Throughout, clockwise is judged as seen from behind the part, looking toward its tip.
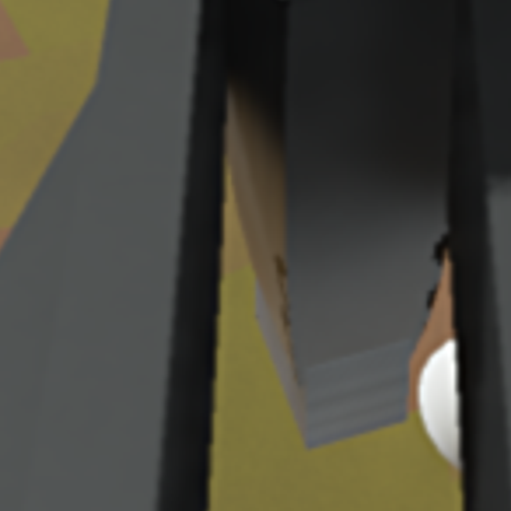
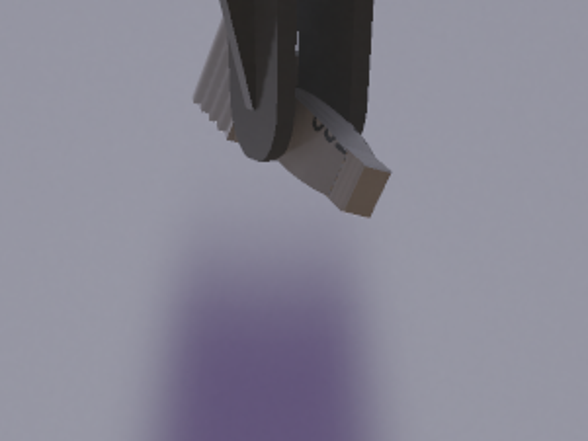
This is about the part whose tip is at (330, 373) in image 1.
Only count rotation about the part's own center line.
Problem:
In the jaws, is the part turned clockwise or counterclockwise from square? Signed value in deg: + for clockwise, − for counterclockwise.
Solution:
-19

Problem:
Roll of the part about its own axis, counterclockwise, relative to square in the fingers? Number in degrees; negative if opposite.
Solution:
+19

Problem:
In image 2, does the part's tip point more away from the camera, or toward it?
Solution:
toward
